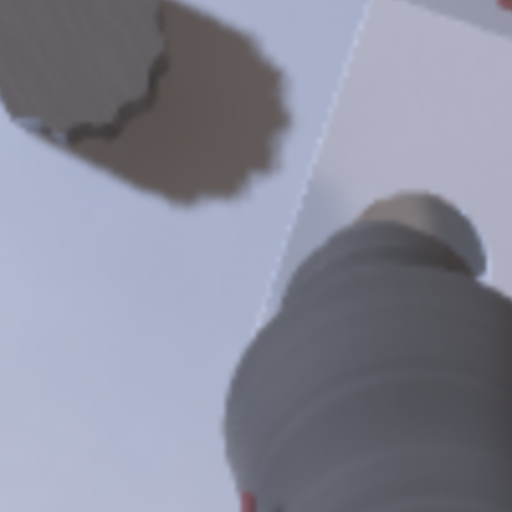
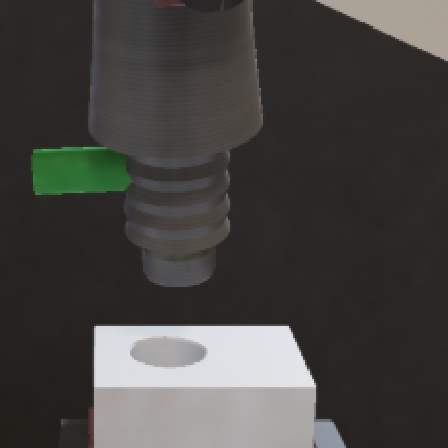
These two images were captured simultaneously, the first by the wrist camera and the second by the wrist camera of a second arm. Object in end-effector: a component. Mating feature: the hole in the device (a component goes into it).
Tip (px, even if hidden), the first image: [376, 280]
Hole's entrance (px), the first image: [415, 263]
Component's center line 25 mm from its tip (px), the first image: [407, 480]
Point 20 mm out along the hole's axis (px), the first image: [377, 365]
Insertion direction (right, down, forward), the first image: [0.20, -0.26, 0.95]
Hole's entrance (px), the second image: [167, 351]
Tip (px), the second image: [178, 269]
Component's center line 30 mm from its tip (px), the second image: [172, 21]
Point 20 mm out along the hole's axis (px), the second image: [170, 187]
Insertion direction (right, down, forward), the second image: [0.00, 0.95, 0.32]
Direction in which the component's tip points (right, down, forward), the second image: [0.06, 0.86, 0.51]
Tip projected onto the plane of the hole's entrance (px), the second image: [176, 345]
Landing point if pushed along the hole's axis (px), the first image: [394, 235]
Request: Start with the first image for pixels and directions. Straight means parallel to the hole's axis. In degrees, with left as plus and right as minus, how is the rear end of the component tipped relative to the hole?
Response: -12°
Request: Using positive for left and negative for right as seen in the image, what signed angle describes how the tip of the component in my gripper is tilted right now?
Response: 12°
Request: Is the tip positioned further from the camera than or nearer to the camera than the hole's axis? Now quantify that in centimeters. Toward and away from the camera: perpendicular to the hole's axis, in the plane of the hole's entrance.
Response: Nearer, 0.12 cm
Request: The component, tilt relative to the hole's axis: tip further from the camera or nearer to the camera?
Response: Nearer
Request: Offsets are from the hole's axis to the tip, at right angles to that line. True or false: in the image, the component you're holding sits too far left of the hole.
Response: True
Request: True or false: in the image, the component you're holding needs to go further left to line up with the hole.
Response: False
